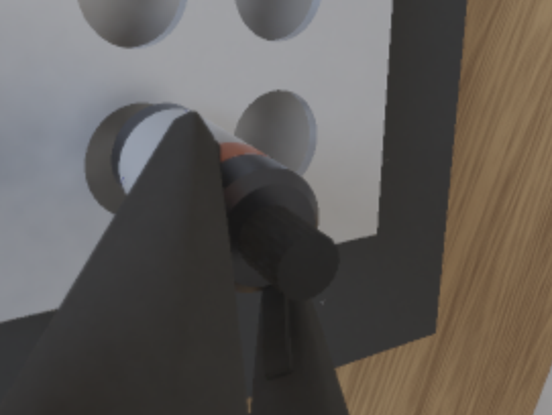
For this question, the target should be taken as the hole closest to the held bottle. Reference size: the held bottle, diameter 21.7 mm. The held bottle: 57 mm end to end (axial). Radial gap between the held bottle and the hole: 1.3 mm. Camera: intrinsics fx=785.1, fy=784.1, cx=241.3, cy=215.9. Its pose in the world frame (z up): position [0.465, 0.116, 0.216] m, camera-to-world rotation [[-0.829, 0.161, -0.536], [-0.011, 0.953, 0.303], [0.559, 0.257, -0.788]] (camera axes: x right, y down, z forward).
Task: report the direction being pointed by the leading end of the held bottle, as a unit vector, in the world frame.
[-0.10, -0.09, -0.99]

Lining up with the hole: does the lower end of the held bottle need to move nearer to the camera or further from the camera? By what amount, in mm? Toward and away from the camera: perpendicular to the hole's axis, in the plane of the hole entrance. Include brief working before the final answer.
Leading end at (158, 152), hole at (139, 161)
Gap along the axis ≈ 2.8 mm
Pushed straight in, it lands at (152, 149)
Its miss has a component of 7.1 px further from the camera
Scale that way ≈ 4.23 px/mm
Offset = 7.1 / 4.23 = 1.7 mm
Answer: 1.7 mm nearer

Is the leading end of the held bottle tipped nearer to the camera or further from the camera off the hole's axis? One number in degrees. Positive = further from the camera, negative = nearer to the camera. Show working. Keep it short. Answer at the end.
If it were straight, the held bottle would be seen about 31° from end-on
It's seen about 29° from end-on
Its rear end leans 31 - 29 = 2° nearer to the camera, so its leading end points further from the camera
Answer: 2

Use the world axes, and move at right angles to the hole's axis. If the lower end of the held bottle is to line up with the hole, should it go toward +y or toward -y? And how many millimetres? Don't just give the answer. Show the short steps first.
Move toward the bottom of the picture ≈ 3.2 mm, along [0.46, 0.89, 0.00]
Move further from the camera ≈ -1.7 mm, along [-0.89, 0.46, 0.00]
y: 3.2 × 0.89 + -1.7 × 0.46 = 2.1 mm
Answer: 2.1 mm +y

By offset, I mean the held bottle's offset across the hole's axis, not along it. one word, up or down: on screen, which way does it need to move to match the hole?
down

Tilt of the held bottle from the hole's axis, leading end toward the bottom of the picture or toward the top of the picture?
up

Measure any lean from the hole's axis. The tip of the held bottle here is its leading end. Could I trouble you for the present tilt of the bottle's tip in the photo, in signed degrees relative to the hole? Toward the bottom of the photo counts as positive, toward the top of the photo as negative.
-7°

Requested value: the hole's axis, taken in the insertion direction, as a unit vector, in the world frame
[0.00, 0.00, -1.00]
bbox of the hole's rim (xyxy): [84, 102, 190, 218]
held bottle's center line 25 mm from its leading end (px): (211, 193)
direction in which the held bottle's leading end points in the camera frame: [-0.47, -0.36, 0.81]
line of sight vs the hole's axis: 30°
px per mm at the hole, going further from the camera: 4.3
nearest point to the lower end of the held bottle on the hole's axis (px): (145, 164)
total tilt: 8°
